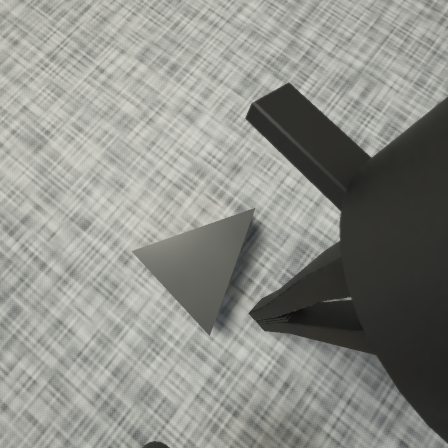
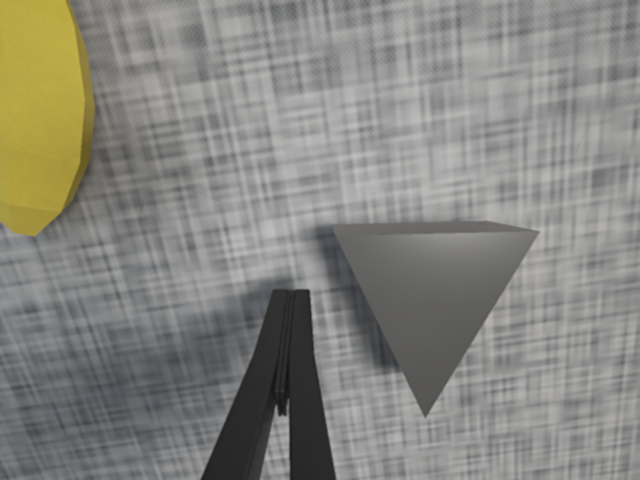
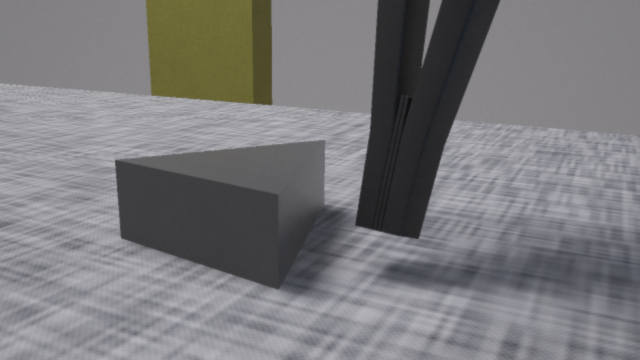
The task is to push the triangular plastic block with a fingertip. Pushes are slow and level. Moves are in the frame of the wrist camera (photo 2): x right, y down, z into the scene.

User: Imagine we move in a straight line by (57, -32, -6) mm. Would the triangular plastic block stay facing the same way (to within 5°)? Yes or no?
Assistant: No
